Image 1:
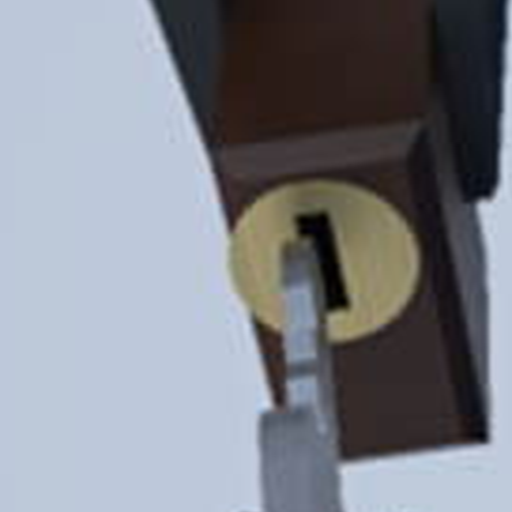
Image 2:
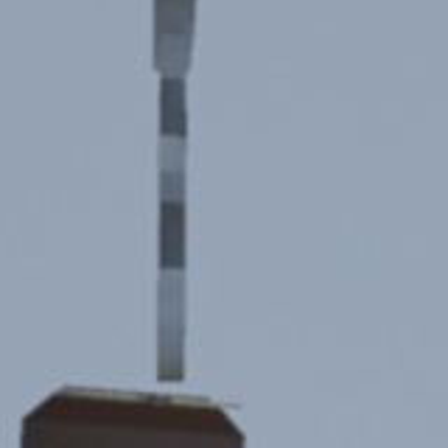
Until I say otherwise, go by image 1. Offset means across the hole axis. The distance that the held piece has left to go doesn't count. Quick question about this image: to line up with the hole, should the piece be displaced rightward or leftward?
It should be displaced rightward.
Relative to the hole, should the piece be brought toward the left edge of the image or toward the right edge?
It should be brought toward the right edge.
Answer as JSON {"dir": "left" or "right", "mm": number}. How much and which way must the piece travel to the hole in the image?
{"dir": "right", "mm": 1.7}
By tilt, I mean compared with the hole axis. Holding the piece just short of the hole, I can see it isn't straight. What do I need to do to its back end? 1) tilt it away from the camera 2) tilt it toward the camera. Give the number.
2
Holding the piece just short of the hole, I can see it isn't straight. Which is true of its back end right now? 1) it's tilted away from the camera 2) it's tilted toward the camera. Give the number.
1
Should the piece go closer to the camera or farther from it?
Farther
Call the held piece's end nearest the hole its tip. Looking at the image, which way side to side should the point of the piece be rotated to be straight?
Right
